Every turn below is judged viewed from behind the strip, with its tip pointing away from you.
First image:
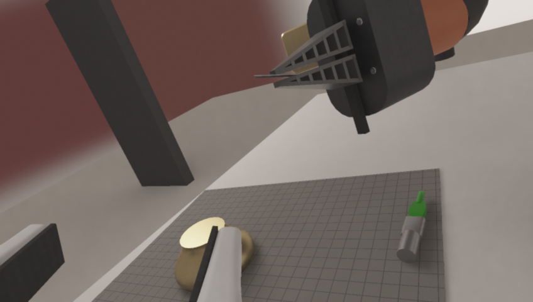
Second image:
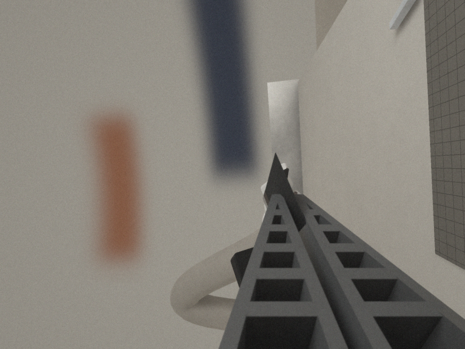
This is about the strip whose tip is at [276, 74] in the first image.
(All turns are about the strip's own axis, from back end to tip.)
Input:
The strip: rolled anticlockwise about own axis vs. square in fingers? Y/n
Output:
Yes
